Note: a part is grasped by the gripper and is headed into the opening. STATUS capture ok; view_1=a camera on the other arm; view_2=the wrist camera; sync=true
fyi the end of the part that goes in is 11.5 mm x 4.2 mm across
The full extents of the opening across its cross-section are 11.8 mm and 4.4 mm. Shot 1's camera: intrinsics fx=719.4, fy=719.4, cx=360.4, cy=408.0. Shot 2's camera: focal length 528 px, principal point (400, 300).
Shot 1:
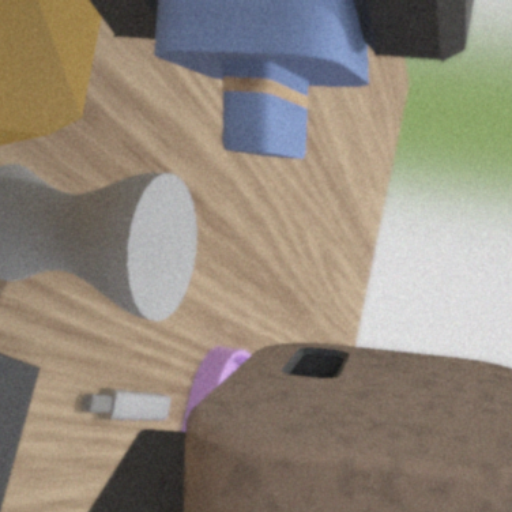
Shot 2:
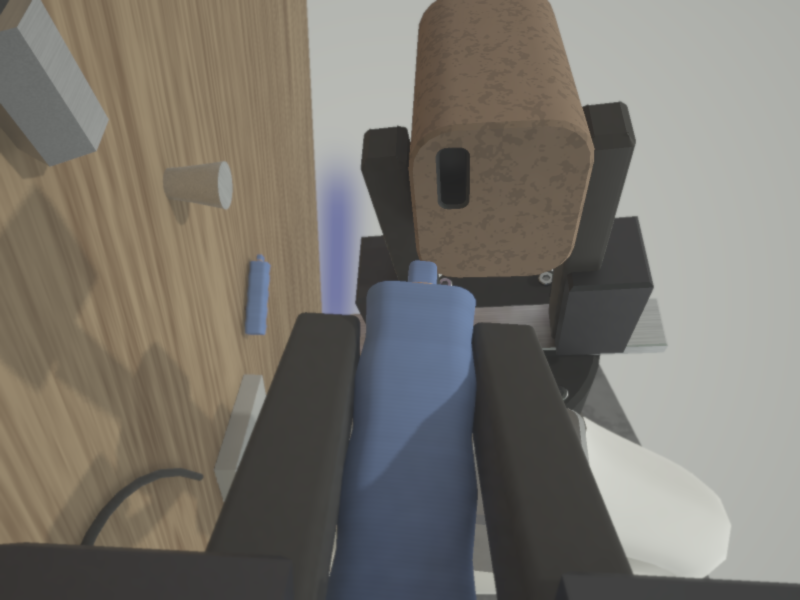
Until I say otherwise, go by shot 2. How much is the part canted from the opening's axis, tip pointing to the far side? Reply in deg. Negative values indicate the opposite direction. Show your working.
If it were straight, the part would be seen about 50° from end-on
It's seen about 50° from end-on
Its rear end leans 50 - 50 = 0°
=> 0
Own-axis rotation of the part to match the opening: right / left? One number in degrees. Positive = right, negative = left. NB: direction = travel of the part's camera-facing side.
-8
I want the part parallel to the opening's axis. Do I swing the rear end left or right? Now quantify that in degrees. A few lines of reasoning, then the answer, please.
Tip at (421, 284)
30 mm back along its center line: (408, 476)
If it were straight, that would be at (414, 475)
The difference has a component of 6.1 px left
At about 8.35 px/mm, that's 6.1 / 8.35 = 0.7 mm
Its rear end leans asin(0.7 / 30) = 1° that way, so its tip points right
=> Right, 1°
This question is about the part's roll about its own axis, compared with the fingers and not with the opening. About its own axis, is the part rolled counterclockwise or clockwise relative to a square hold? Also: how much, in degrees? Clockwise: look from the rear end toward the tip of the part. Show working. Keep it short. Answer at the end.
Across its tip, its midline runs from (408, 283) to (433, 285)
Square in the fingers, that would run from (408, 283) to (433, 285)
So it's rolled about 0°
=> 0°
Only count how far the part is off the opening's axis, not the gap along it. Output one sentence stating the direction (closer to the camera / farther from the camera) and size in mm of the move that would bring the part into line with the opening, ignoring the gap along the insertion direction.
Move it 5.0 mm closer to the camera.
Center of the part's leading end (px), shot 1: (266, 154)
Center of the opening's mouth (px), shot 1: (317, 361)
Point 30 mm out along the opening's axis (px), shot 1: (342, 33)
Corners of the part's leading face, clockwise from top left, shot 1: (220, 149), (266, 152), (306, 159), (266, 156)
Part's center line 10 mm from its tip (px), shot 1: (269, 27)
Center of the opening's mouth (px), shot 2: (453, 180)
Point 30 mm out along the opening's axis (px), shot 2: (455, 322)
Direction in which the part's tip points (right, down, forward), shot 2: [0.08, -0.78, 0.62]
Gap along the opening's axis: 19.1 mm
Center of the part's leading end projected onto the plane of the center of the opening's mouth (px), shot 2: (424, 203)
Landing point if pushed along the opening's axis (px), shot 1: (256, 367)
